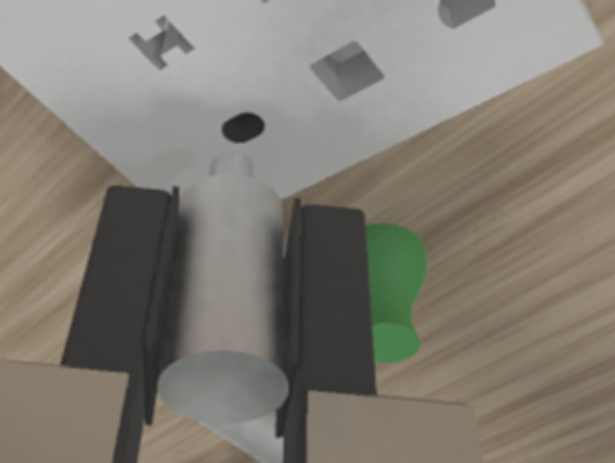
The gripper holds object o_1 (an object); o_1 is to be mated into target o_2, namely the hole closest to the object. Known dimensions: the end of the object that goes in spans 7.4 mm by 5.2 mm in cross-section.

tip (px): (231, 164)
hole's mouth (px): (243, 128)
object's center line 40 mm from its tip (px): (224, 364)
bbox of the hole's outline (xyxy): [222, 112, 264, 142]
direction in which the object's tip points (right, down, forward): [0.01, -0.63, 0.78]
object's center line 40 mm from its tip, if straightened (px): (207, 369)
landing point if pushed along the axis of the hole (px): (236, 121)
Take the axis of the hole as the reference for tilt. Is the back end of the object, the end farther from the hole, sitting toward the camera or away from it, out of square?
Toward the camera
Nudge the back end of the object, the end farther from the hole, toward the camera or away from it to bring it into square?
Away from it
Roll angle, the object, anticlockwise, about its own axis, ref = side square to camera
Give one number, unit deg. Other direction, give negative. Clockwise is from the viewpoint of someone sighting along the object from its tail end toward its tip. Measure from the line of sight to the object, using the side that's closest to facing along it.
14.9
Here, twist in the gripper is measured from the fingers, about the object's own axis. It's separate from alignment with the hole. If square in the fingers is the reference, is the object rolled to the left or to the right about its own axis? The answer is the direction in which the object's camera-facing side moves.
left
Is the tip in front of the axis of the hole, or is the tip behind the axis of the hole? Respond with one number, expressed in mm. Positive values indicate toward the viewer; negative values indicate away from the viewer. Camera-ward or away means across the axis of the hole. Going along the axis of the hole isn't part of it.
1.4
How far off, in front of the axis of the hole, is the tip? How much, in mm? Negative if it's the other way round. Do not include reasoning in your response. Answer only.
1.4
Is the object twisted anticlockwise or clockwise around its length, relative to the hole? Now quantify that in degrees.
clockwise, 24.8°
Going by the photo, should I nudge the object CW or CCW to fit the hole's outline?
Nudge it 24.8° CCW.
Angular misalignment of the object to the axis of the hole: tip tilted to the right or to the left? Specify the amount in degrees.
left, 3.1°
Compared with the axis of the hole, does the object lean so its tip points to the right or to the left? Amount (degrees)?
left, 3.1°
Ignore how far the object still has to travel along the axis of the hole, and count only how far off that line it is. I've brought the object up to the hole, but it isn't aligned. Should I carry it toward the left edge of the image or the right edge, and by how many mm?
The right edge, 1.3 mm
